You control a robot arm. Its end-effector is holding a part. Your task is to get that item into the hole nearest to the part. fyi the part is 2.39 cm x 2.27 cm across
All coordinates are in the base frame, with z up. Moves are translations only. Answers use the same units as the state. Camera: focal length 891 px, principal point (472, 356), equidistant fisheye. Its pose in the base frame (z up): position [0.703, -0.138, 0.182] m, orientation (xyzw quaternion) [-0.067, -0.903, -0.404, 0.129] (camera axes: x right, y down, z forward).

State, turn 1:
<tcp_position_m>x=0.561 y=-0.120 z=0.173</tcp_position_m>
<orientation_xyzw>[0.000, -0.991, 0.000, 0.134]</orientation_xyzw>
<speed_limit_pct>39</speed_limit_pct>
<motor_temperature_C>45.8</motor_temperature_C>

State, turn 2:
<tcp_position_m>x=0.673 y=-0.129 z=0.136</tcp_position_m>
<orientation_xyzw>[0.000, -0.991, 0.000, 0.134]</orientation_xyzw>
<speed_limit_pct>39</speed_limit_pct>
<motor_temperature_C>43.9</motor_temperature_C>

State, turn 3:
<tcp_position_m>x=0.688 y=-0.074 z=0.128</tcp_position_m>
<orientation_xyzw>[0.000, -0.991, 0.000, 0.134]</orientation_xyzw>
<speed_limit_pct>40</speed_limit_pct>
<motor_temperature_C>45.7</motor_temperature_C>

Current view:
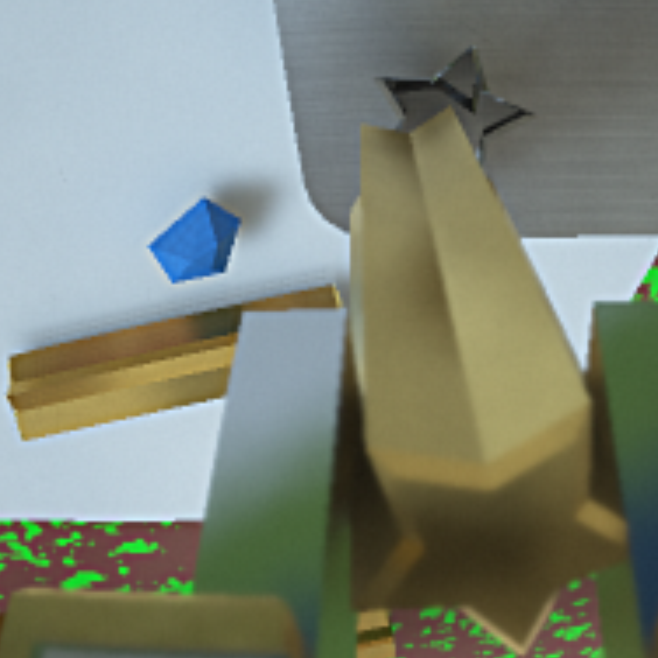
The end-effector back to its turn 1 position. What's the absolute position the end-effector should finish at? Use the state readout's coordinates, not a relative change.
x=0.561 y=-0.120 z=0.173
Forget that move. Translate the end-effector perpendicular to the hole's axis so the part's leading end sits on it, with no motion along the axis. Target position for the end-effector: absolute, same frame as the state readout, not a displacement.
x=0.683 y=-0.075 z=0.129
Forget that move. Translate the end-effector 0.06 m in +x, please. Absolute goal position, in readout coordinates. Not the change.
x=0.748 y=-0.074 z=0.128
